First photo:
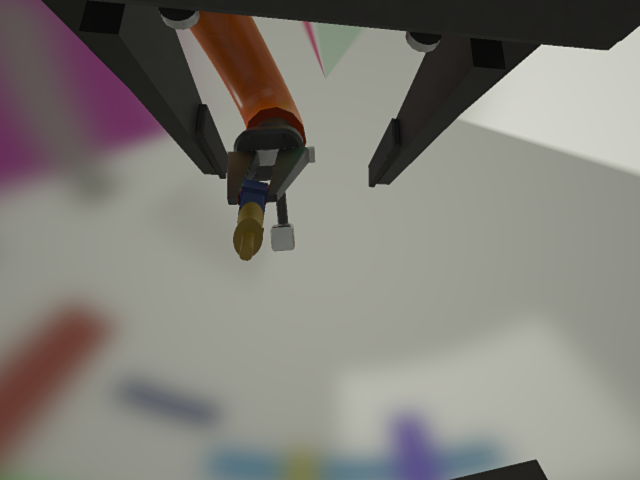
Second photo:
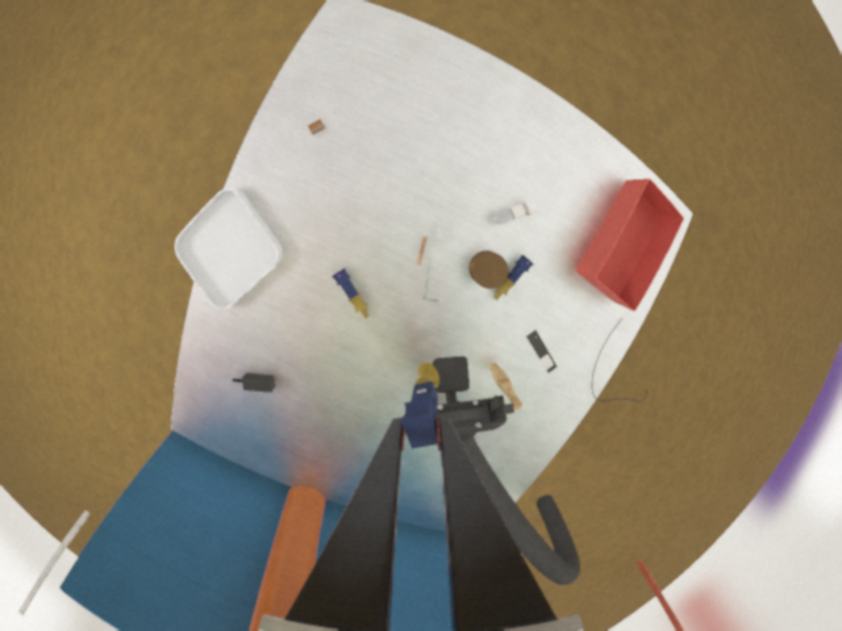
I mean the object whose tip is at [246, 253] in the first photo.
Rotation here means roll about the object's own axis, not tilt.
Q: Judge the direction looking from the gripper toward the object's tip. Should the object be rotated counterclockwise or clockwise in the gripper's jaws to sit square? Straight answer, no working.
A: clockwise
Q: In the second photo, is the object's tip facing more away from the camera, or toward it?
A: away
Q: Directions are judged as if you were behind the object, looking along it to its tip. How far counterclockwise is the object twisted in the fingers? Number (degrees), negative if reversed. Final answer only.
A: 16
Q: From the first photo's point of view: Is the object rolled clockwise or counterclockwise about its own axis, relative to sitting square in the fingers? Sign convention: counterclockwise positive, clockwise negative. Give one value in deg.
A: -16
